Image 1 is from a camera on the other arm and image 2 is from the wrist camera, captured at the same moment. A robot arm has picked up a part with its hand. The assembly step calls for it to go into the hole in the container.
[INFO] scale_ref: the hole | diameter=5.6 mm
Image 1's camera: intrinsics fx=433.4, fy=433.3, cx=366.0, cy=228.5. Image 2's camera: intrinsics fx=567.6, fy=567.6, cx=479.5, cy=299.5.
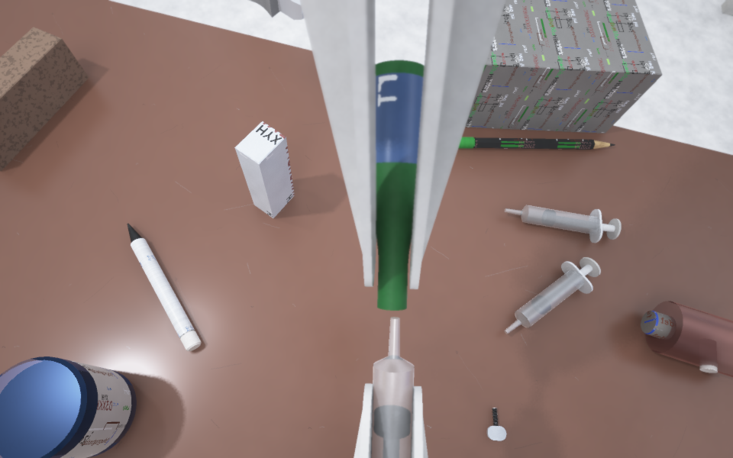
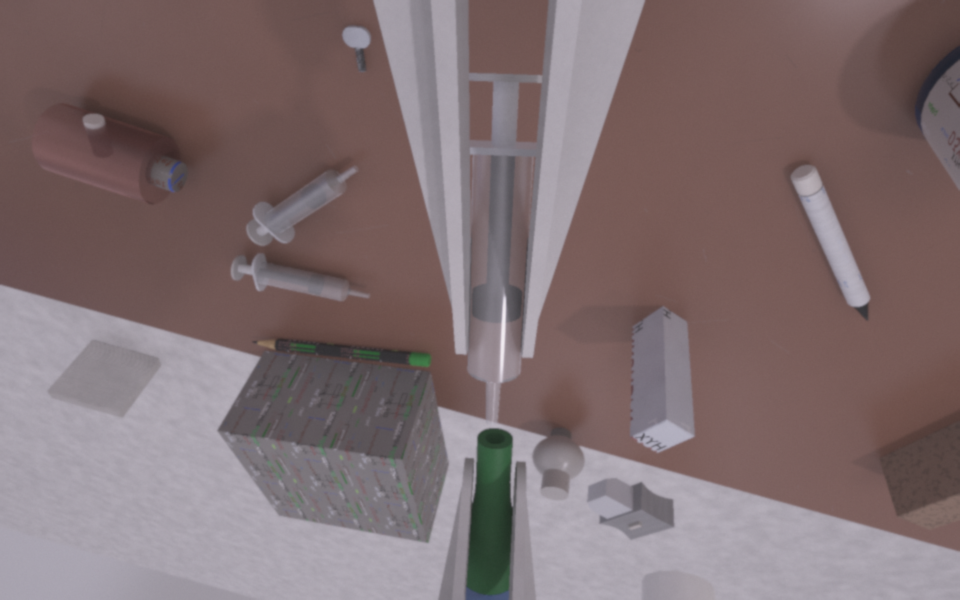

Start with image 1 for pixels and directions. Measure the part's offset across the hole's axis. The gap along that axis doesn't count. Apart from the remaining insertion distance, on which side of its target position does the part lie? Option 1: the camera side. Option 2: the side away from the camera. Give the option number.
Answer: 2
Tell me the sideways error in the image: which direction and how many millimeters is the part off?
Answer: Right, 1.2 mm
